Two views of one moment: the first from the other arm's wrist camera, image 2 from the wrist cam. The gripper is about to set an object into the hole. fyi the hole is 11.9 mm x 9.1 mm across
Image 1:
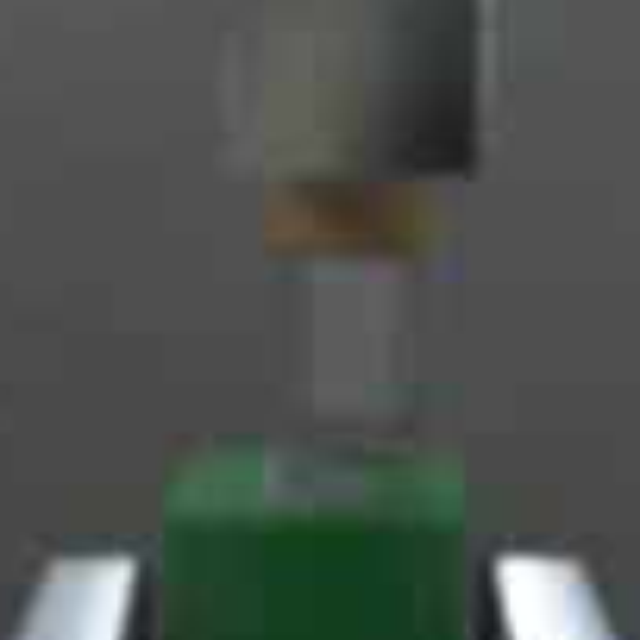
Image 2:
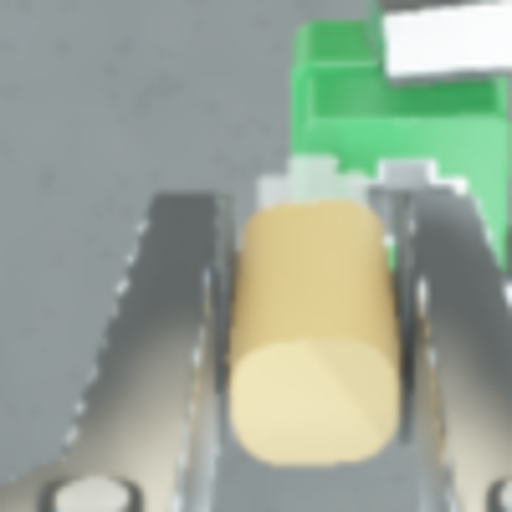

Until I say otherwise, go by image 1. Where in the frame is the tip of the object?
(350, 429)
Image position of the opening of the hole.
(319, 482)
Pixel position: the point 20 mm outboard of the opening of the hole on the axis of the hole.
(321, 220)
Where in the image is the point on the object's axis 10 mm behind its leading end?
(352, 307)
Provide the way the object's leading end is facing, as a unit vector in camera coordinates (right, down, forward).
[-0.01, 0.95, 0.30]
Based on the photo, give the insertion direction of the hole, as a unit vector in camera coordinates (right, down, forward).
[-0.01, 0.95, 0.30]
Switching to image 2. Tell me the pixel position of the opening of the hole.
(406, 211)
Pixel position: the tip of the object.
(314, 201)
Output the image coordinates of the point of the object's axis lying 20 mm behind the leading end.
(314, 276)
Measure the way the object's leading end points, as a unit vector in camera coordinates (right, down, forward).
[0.00, -0.38, 0.92]
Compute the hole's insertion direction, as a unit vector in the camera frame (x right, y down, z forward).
[0.00, -0.38, 0.92]
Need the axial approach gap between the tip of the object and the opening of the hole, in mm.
2.1 mm
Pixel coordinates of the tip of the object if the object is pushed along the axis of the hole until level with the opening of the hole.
(314, 194)
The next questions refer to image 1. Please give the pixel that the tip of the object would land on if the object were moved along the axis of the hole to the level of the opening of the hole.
(350, 454)
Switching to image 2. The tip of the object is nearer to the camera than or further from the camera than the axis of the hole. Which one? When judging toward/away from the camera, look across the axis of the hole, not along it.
Nearer
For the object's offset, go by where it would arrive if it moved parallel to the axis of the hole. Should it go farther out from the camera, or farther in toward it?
Farther out from the camera, 2.8 mm.
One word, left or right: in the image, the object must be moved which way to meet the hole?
right
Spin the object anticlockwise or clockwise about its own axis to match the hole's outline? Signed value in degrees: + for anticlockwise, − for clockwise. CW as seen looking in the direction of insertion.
-3
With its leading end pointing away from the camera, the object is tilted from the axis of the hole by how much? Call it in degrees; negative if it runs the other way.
0
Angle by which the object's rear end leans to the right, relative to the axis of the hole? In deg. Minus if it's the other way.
0
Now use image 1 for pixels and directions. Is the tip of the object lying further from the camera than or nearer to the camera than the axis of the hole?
Further
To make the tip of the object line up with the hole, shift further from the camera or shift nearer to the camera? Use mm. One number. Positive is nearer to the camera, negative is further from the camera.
10.3
